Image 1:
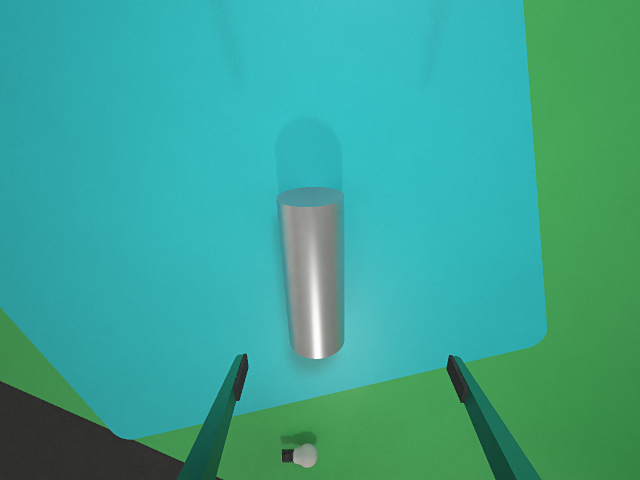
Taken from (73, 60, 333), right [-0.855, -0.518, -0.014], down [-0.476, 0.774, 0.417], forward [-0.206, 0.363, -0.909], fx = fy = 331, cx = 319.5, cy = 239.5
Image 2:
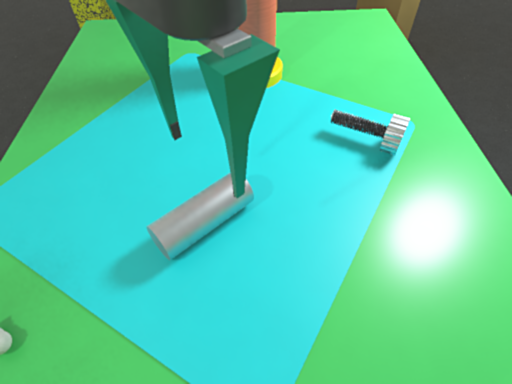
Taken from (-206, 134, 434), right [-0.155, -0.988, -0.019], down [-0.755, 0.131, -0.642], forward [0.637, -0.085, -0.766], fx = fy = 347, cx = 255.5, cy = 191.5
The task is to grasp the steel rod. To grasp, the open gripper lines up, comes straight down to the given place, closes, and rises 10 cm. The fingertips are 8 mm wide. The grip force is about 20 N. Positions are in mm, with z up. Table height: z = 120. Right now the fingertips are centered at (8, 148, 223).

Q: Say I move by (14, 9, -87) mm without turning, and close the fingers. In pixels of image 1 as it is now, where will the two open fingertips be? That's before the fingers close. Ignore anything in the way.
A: (250, 265) and (379, 265)

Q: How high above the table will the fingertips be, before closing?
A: 16 mm

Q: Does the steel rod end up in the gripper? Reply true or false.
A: true

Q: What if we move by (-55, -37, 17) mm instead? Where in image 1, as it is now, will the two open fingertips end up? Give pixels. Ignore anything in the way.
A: (408, 388) and (636, 390)

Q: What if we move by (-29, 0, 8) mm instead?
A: (303, 401) and (505, 402)
